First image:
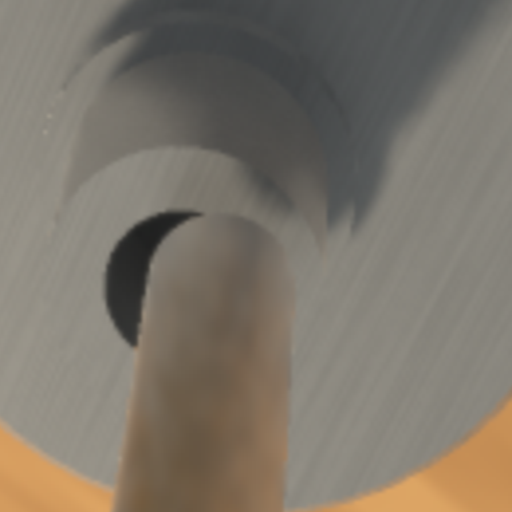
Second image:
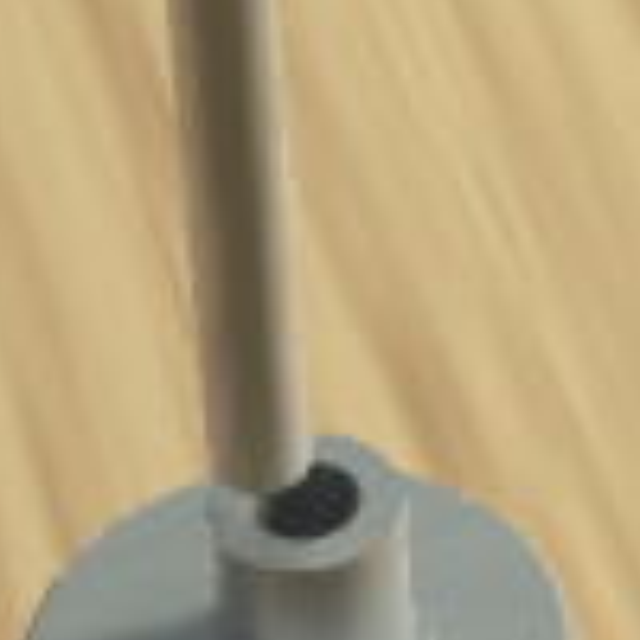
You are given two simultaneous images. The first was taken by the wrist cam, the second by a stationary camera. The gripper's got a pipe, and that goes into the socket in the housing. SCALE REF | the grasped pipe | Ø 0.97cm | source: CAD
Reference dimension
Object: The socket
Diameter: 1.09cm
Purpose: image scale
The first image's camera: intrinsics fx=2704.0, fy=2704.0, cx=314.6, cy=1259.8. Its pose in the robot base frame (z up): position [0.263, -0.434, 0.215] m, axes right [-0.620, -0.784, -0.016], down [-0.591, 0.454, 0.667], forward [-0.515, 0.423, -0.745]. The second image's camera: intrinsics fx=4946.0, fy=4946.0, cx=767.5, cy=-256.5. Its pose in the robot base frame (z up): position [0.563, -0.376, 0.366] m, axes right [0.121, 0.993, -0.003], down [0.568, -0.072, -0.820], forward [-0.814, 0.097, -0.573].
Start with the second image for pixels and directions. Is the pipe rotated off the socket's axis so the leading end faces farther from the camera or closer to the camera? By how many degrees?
0°

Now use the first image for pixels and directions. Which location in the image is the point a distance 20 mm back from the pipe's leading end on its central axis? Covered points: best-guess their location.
[207, 420]

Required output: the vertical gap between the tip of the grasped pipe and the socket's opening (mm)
6

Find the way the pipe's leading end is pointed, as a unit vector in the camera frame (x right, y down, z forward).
[0.02, -0.67, 0.74]

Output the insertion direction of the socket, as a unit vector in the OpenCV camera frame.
[0.02, -0.67, 0.74]

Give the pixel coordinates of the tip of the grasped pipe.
[221, 287]

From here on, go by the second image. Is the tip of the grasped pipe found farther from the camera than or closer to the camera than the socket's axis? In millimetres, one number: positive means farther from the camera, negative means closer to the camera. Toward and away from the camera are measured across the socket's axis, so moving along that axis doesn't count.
0

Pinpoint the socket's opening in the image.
[304, 500]

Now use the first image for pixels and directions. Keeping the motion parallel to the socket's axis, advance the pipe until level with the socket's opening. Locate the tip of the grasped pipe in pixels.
[225, 251]

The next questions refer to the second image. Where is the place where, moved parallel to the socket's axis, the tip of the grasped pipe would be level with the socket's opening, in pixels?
[263, 506]

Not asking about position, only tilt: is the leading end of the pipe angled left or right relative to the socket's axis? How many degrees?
0°

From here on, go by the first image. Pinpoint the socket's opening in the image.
[183, 290]

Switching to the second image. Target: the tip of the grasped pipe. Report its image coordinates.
[259, 459]

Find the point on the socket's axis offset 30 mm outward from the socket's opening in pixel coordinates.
[285, 262]
